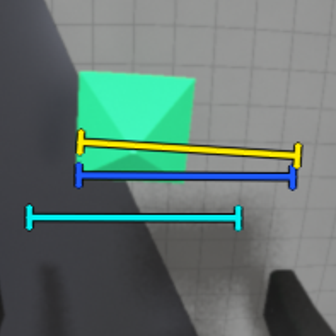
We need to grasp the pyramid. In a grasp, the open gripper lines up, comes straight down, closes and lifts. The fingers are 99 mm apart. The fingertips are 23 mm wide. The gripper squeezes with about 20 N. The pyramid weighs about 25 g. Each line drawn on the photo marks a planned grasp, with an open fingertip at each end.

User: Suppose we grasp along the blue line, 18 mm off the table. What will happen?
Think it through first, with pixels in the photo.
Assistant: Open fingertips: (78, 175) and (292, 177)
Way in: clear.
The fingers overlap it by 7 mm from their tips.
They meet a corner or a slope.
That's too steep for friction to hold.
Answer: It slips out of the fingers as they lift.
